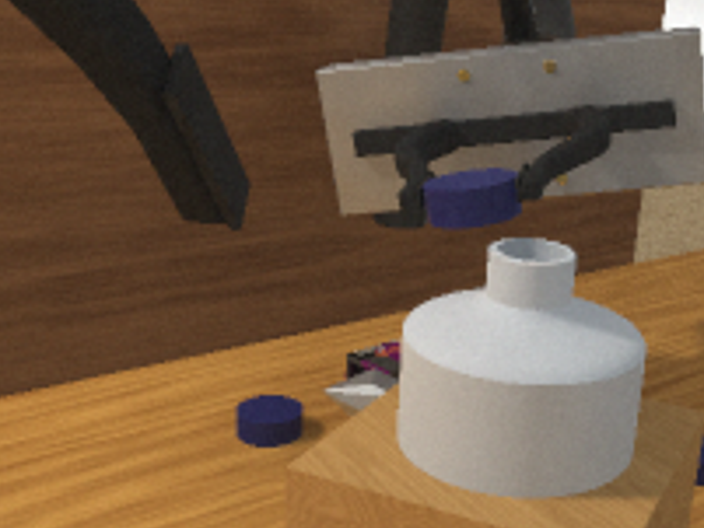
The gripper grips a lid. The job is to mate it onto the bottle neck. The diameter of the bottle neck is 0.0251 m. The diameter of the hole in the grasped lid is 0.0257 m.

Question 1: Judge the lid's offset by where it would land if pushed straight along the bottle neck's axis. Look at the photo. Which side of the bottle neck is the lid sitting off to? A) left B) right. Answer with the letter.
A
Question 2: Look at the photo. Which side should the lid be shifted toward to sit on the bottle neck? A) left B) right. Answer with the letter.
B
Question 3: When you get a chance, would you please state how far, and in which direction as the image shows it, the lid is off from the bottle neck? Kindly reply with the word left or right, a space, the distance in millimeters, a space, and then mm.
left 17.5 mm
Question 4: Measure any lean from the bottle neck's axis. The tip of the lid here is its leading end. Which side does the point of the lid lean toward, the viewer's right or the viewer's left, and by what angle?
The viewer's right, 11.6°
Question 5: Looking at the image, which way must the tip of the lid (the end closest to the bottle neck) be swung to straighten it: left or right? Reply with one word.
left
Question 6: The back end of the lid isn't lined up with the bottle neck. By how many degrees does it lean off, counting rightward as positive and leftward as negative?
-11.6°
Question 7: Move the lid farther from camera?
No
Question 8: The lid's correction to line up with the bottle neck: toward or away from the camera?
Toward
